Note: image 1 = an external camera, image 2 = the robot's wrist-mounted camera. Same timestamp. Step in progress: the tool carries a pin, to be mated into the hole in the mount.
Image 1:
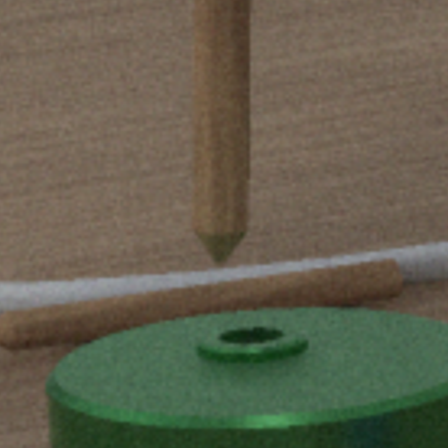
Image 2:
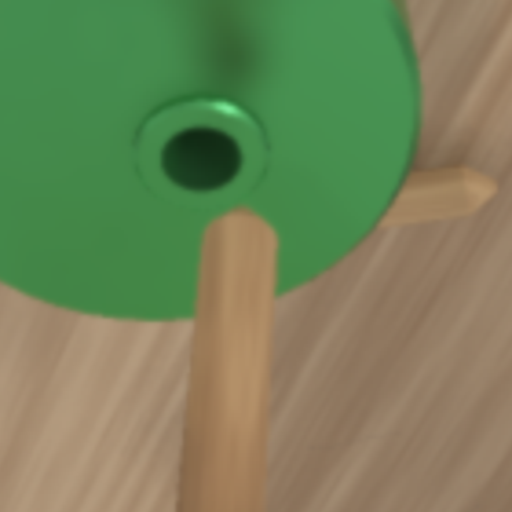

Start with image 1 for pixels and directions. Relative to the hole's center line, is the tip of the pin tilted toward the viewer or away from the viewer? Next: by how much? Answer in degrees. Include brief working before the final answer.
Tip at (220,261)
20 mm back along its center line: (221,86)
If it were straight, that would be at (207,86)
The difference has a component of 0.6 px toward the viewer
At about 1.53 px/mm, that's 0.6 / 1.53 = 0.4 mm
Its back end leans asin(0.4 / 20) = 1° that way, so its tip points away from the viewer
Answer: 1° away

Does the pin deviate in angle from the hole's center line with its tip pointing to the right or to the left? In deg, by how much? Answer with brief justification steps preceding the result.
Tip at (220,261)
20 mm back along its center line: (221,86)
If it were straight, that would be at (207,86)
The difference has a component of 13.9 px to the right
At about 8.84 px/mm, that's 13.9 / 8.84 = 1.6 mm
Its back end leans asin(1.6 / 20) = 5° that way, so its tip points to the left
Answer: 5° left

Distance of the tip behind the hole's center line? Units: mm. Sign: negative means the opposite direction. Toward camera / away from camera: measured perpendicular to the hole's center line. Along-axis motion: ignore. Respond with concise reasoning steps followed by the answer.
Image 1: tip at (220,261), hole at (251,335)
Image 2: tip at (242,212), hole at (201,159)
Let g be the gap along the axis, d the offset away from image 1's camera, and s the offset to the right in image 1
s ≈ -3.0 mm
In image 1 it looks 8.4 mm out along the axis: 0.97 g + 0.23 d = 8.4
In image 2 it looks 3.5 mm across the axis (right is positive): 0.67 d - 0.74 s = 3.5
Solving: g = 8.2 mm, d = 1.9 mm
Answer: +1.9
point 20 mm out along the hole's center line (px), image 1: (239,159)
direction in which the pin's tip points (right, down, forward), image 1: [-0.01, 1.00, 0.07]
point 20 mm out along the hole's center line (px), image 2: (202,309)
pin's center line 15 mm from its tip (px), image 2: (232,336)
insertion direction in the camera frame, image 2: [-0.02, -0.53, 0.85]
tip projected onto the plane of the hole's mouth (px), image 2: (240,155)
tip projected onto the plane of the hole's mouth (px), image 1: (225,333)

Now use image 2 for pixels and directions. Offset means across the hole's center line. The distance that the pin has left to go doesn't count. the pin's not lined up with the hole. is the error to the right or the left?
to the right

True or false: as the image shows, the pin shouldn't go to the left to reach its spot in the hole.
False
